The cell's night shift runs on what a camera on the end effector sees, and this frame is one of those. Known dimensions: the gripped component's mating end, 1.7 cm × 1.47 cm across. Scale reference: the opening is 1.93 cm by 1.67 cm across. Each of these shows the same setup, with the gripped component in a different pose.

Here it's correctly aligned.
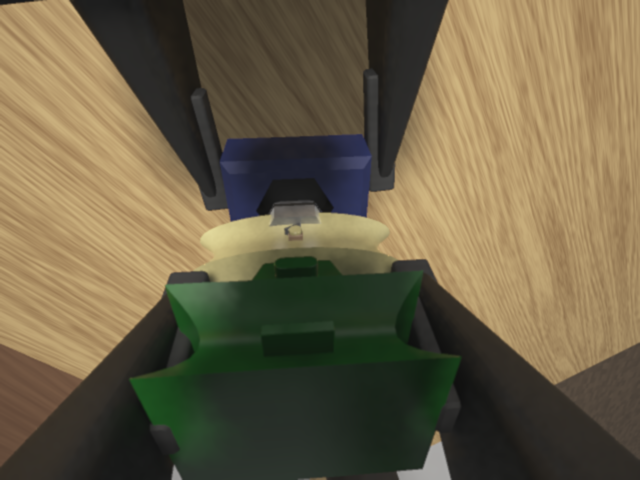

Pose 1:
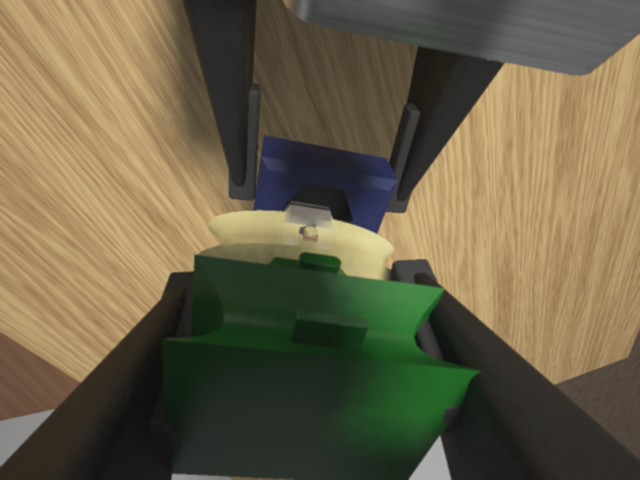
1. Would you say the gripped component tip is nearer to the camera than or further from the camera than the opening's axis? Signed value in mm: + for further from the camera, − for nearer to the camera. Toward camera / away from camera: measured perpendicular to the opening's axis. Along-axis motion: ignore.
-4

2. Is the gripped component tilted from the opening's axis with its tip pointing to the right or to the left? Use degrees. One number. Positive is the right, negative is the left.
1

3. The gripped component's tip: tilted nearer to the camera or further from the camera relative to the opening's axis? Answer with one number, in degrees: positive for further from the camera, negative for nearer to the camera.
2

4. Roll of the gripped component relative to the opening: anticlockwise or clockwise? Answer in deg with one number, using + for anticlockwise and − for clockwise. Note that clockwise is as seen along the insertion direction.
1

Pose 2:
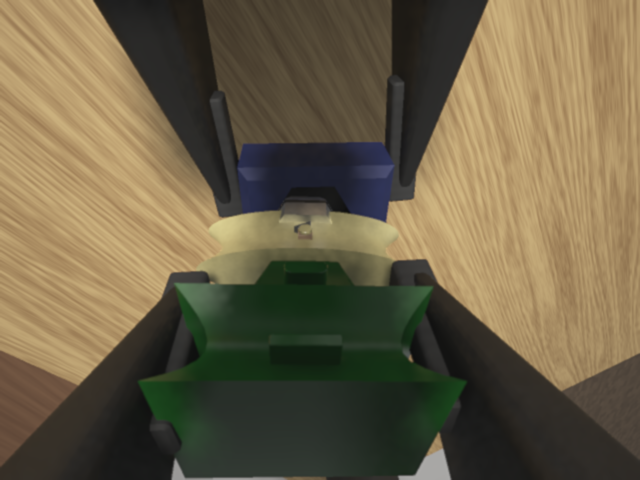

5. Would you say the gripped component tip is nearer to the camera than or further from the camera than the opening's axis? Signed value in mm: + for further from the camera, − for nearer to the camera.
-1

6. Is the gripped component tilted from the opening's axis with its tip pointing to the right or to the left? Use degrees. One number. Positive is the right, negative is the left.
3

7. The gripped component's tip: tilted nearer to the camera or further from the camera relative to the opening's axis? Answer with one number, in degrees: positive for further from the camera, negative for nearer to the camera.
-3

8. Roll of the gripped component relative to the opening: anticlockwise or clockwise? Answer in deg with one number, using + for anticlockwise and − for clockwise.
-2

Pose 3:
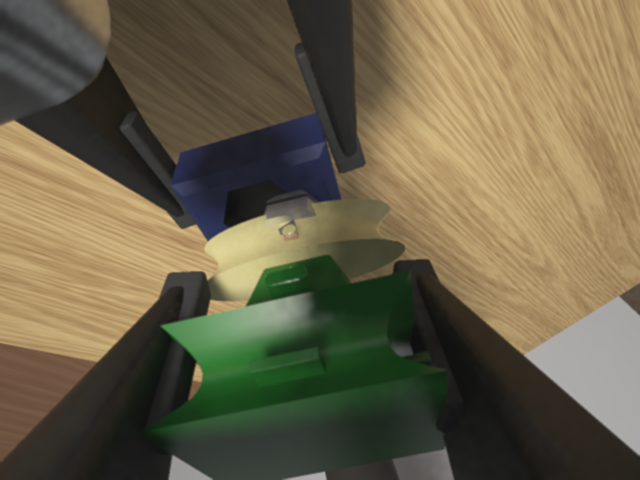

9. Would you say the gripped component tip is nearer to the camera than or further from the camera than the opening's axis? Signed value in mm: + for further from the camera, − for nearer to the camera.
-1

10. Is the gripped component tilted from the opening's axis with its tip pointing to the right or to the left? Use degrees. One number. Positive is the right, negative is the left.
0

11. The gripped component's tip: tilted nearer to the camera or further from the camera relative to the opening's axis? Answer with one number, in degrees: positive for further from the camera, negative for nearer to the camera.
0

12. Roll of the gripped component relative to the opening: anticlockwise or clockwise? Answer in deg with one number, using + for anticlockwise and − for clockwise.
-2
